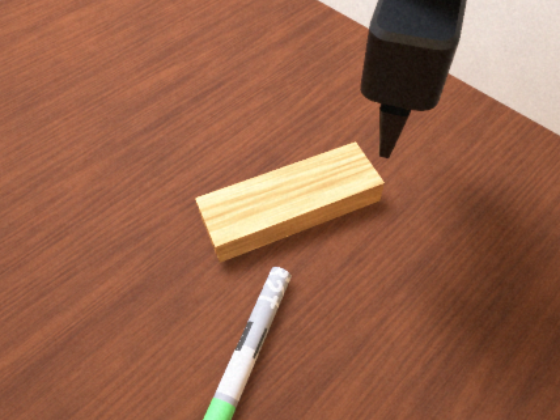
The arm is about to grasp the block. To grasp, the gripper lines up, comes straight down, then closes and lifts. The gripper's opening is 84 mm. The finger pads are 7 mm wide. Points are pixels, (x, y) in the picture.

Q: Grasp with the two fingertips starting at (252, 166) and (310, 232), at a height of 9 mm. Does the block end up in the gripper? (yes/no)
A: yes
